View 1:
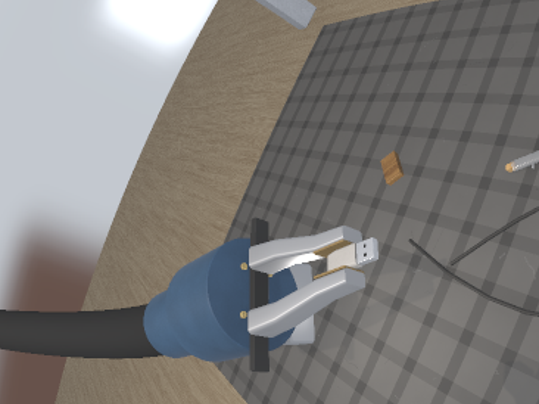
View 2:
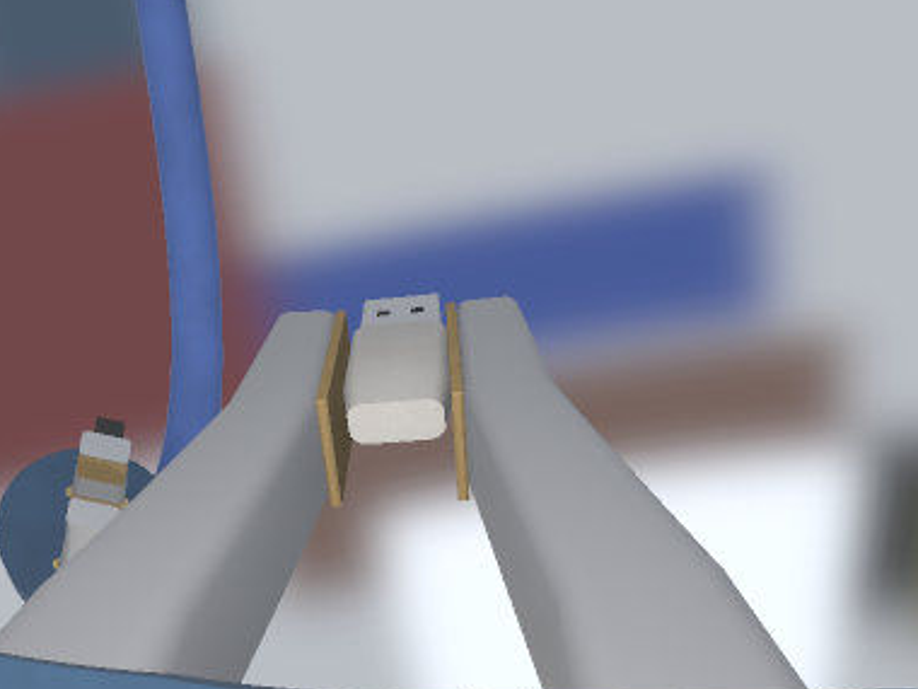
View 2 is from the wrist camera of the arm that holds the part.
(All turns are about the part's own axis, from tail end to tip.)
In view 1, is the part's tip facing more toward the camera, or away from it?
Toward
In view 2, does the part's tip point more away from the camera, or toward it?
Away
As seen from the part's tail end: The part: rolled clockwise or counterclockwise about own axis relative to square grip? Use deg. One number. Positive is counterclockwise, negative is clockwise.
+1
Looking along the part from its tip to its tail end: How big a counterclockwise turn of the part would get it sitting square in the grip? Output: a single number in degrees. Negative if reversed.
+1
